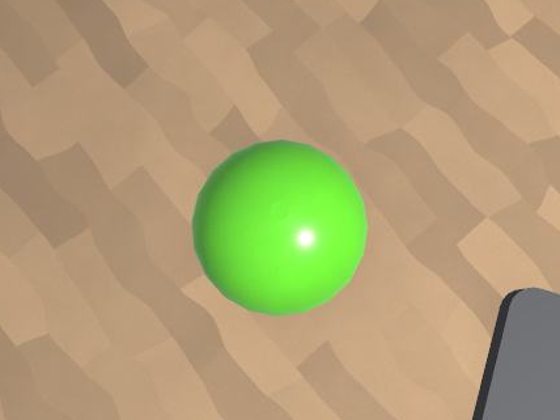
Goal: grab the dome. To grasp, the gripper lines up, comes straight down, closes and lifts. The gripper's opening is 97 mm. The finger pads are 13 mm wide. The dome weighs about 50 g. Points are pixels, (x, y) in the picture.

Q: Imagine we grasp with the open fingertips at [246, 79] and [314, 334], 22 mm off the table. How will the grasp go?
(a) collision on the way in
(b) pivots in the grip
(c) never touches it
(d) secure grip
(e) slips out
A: e
